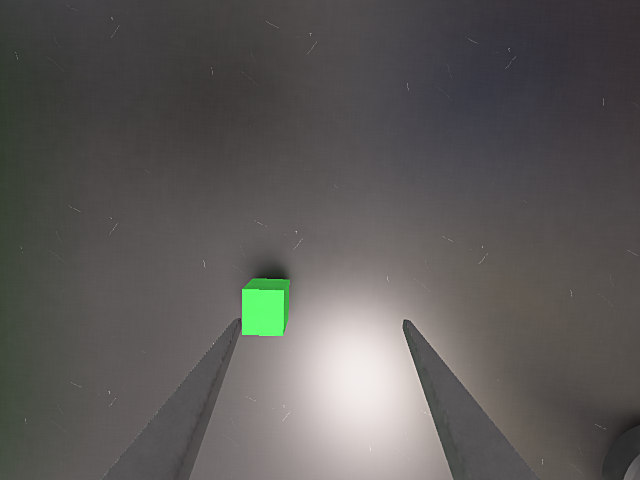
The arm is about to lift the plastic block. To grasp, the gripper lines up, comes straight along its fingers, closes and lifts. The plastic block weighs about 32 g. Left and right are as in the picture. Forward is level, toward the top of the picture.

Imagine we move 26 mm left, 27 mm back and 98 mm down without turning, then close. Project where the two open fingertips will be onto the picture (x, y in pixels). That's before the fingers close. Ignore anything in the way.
(244, 307) and (333, 308)

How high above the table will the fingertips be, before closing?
18 mm

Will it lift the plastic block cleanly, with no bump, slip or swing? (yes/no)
yes

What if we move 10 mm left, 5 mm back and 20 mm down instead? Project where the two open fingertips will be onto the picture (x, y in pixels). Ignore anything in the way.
(233, 315) and (371, 316)

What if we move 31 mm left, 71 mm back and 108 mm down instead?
(242, 354) and (326, 355)

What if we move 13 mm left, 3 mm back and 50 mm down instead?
(243, 296) and (358, 297)

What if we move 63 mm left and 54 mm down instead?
(165, 288) and (277, 289)
